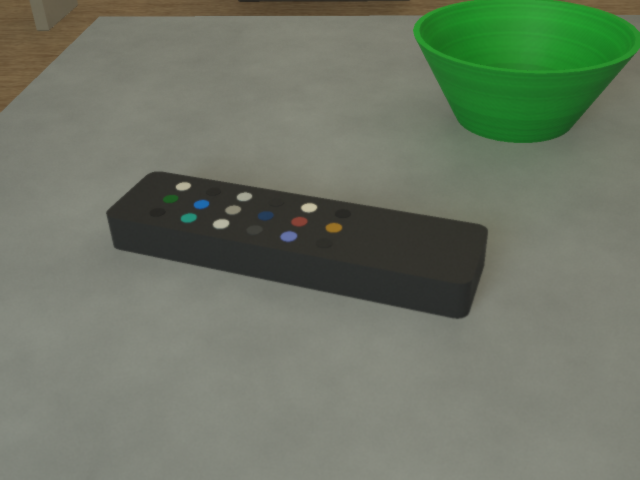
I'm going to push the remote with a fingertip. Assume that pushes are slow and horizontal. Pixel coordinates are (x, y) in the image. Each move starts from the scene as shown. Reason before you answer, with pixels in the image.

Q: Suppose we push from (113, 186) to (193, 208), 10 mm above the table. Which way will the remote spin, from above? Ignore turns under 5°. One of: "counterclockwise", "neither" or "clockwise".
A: Center of mass: (291, 237)
The line of the push goes through the center of mass.
That leaves almost no lever to turn it.
Answer: neither

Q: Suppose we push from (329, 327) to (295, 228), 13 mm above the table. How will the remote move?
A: Center of mass: (291, 237)
Looking along the push, its line passes 2 mm right of the center of mass.
The fingertip meets that side 33° from head-on, so it slides along it, and the force ends up right of the center of mass.
That turns it counterclockwise.
Answer: It slides, and turns counterclockwise by about 15° (seen from above).

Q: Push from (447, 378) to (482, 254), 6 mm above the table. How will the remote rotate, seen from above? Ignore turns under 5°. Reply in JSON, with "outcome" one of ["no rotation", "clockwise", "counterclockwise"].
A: Center of mass: (291, 237)
Looking along the push, its line passes 82 mm right of the center of mass.
Pushing on the right turns it counterclockwise.
Answer: {"outcome": "counterclockwise"}

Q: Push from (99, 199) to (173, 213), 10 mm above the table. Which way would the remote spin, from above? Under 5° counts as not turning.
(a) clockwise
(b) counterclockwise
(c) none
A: Center of mass: (291, 237)
The line of the push goes through the center of mass.
That leaves almost no lever to turn it.
Answer: c

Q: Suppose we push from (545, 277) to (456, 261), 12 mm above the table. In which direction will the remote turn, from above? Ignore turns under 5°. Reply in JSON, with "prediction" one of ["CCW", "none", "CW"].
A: Center of mass: (291, 237)
The line of the push goes through the center of mass.
That leaves almost no lever to turn it.
Answer: {"prediction": "none"}
